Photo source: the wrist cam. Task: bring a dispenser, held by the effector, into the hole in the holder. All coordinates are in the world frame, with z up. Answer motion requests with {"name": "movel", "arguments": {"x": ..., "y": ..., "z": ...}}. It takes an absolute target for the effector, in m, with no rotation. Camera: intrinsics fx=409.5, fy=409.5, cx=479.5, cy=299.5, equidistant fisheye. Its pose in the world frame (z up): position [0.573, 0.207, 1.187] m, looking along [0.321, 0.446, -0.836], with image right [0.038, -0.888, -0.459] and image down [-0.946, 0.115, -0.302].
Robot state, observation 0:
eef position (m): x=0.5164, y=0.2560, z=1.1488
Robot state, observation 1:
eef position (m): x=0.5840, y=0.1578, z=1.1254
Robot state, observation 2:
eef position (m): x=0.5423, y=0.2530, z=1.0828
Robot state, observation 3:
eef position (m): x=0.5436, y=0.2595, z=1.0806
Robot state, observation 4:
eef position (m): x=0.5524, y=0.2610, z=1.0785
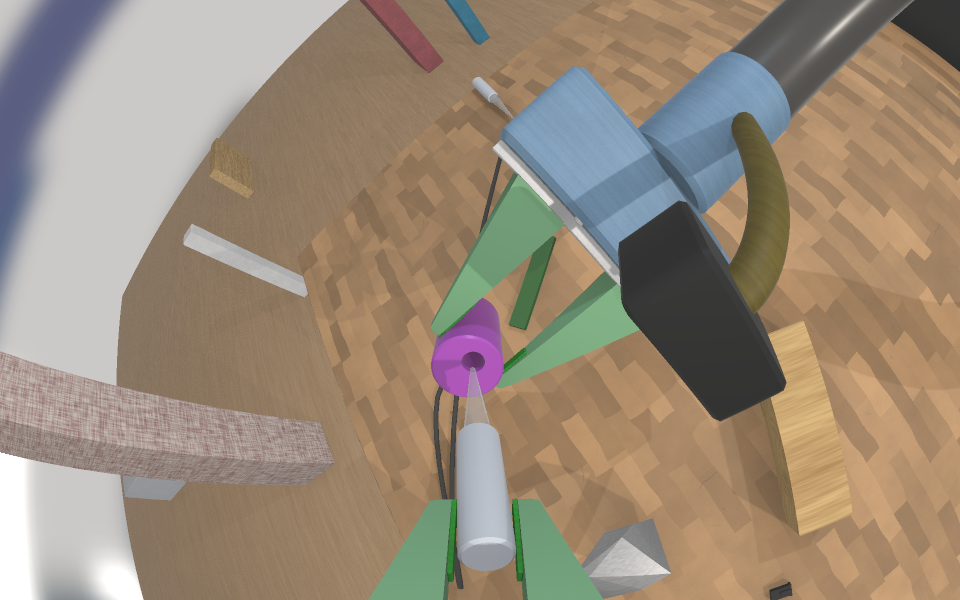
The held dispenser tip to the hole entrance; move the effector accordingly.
{"name": "movel", "arguments": {"x": 0.5572, "y": 0.2647, "z": 1.0715}}
